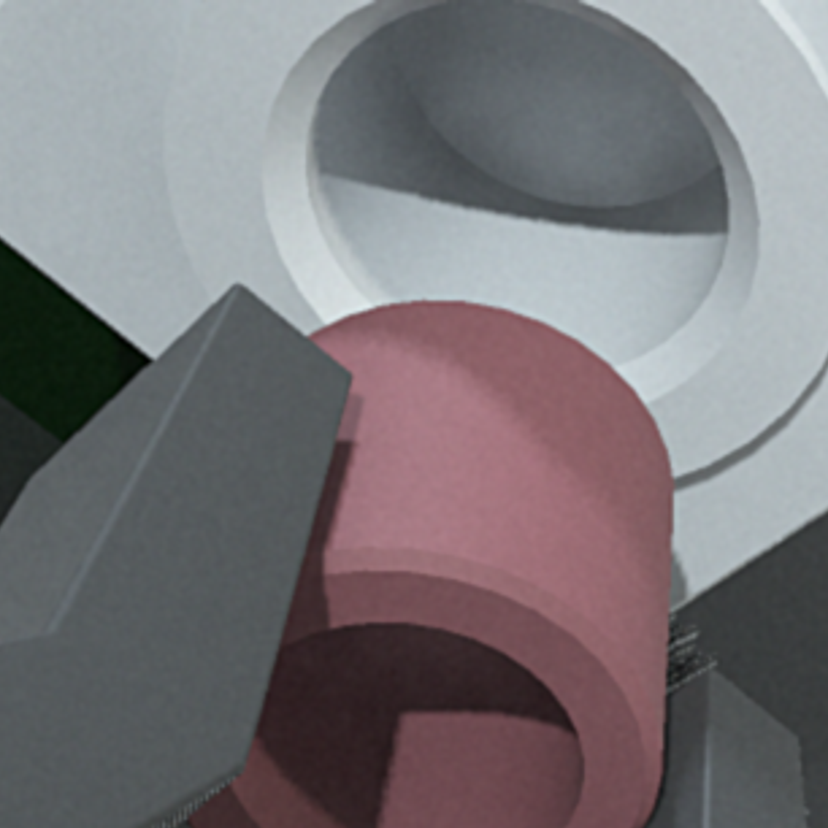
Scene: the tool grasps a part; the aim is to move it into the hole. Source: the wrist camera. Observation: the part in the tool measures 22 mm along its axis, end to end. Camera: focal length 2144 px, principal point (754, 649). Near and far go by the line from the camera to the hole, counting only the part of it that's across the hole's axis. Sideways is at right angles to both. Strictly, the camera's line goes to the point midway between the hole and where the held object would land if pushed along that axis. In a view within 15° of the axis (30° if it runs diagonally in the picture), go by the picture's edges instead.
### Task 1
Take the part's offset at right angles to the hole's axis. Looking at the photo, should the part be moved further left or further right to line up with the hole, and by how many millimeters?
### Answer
Further left, 2 mm

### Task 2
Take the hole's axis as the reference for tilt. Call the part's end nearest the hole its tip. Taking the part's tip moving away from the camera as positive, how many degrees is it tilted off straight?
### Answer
6°

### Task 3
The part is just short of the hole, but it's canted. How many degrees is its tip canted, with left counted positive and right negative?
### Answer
+5°

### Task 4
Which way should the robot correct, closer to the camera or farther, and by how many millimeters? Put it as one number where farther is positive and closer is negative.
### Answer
-7 mm

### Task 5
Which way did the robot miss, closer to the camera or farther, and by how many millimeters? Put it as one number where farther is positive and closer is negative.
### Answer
+7 mm
